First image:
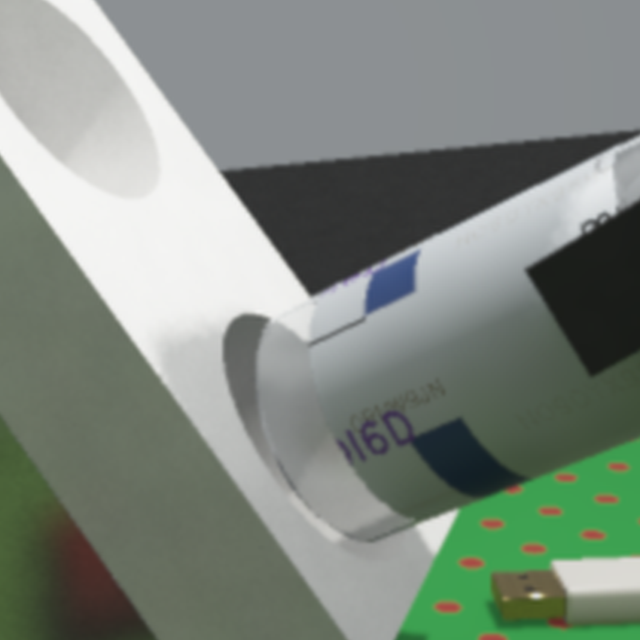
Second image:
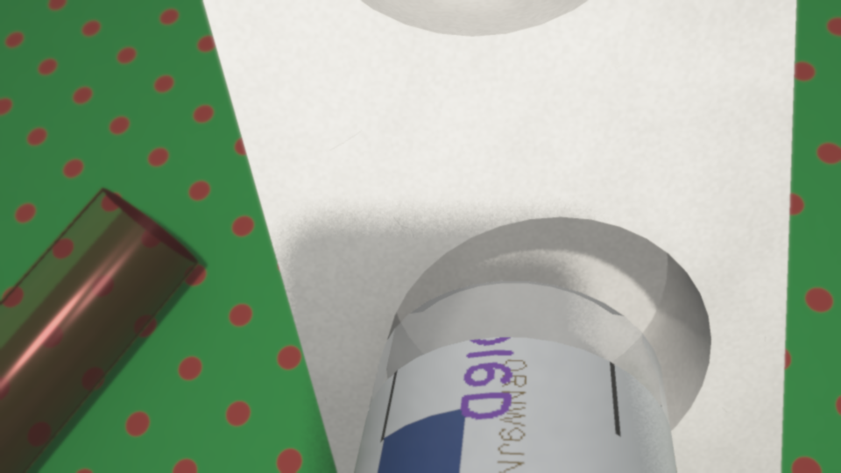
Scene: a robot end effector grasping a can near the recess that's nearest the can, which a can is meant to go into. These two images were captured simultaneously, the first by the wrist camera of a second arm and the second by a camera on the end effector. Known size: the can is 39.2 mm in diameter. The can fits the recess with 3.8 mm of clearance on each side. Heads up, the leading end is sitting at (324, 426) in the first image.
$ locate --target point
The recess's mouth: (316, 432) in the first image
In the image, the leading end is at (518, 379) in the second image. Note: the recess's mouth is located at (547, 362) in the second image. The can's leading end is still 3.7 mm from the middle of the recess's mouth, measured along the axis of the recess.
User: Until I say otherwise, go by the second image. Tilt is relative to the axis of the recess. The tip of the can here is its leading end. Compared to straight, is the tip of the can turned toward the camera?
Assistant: Yes

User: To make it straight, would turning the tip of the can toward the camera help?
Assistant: No

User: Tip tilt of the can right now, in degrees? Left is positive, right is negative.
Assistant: -9°

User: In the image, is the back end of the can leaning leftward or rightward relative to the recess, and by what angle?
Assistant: Leftward, 9°
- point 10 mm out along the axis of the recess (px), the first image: (362, 400)
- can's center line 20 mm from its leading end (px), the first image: (424, 382)
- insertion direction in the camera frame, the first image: [-0.75, 0.58, 0.32]
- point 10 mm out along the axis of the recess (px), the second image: (557, 406)
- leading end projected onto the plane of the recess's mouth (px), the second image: (515, 364)
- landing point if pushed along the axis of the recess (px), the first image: (307, 438)
